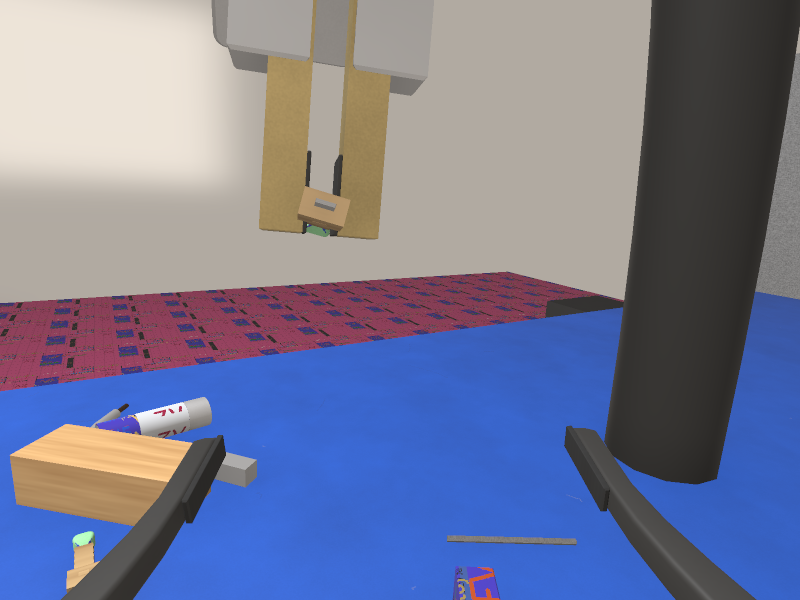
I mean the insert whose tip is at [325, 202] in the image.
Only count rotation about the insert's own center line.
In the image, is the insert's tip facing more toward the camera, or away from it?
toward
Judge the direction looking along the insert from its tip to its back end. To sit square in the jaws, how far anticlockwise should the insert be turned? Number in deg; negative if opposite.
11
